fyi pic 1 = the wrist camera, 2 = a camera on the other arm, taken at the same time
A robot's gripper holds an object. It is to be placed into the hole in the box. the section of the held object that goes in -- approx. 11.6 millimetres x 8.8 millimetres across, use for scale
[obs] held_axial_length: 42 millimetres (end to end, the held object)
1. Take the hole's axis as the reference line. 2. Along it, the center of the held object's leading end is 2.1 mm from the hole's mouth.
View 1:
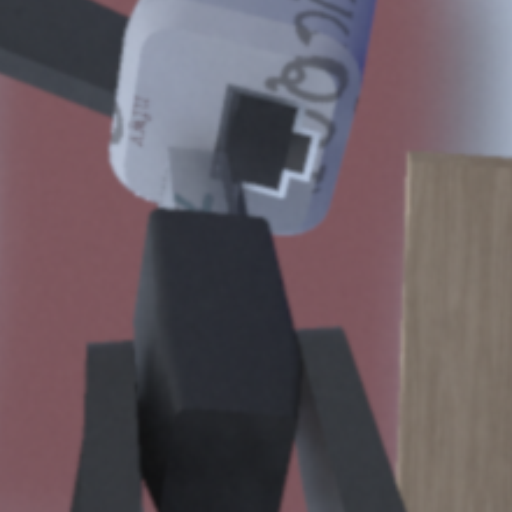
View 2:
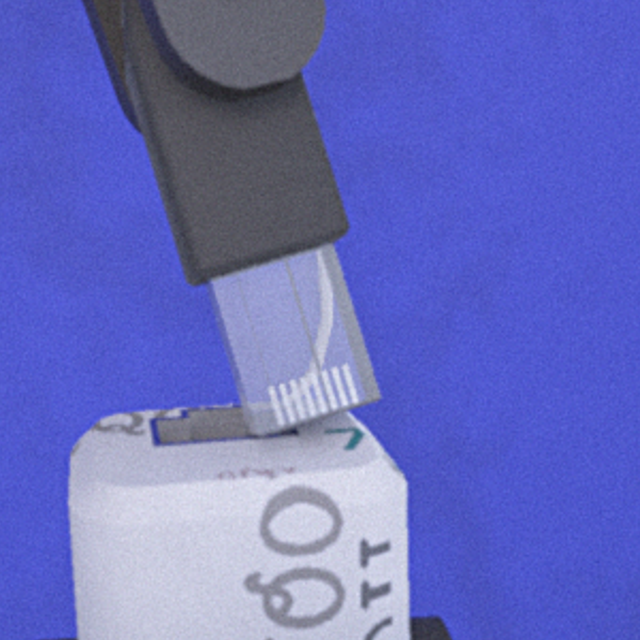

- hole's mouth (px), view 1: [256, 141]
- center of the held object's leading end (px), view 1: [189, 193]
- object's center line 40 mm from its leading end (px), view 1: [224, 449]
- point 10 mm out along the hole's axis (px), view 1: [239, 202]
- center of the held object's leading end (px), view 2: [314, 417]
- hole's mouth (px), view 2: [221, 427]
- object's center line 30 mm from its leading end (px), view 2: [220, 110]
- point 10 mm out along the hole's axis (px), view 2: [217, 326]
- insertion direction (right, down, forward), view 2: [0.05, 0.99, 0.16]
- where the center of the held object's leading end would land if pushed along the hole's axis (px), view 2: [315, 440]
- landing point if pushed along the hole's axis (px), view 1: [193, 181]
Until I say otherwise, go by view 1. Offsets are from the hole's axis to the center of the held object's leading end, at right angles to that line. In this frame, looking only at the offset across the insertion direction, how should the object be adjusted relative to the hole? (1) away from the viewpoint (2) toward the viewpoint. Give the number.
2
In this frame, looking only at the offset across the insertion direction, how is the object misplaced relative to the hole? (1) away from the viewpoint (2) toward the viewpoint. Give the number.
1
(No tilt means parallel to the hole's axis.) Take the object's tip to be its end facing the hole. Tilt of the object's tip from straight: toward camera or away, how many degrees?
Away, 14.1°
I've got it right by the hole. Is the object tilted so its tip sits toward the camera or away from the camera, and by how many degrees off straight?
Tip away from the camera, 14.1°
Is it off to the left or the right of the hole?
left
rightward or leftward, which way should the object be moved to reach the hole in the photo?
rightward
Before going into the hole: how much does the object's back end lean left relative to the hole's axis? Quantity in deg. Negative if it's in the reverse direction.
-14.0
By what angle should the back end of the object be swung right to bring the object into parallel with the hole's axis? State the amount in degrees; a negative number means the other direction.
-14.0
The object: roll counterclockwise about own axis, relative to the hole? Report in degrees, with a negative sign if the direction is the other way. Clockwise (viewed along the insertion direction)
0.9
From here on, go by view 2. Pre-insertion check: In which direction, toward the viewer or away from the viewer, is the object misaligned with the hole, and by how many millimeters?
Toward the viewer, 4.8 mm
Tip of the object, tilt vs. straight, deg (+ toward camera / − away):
13.5°
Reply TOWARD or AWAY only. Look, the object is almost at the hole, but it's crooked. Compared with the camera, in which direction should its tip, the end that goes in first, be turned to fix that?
AWAY
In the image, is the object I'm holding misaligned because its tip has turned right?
Yes
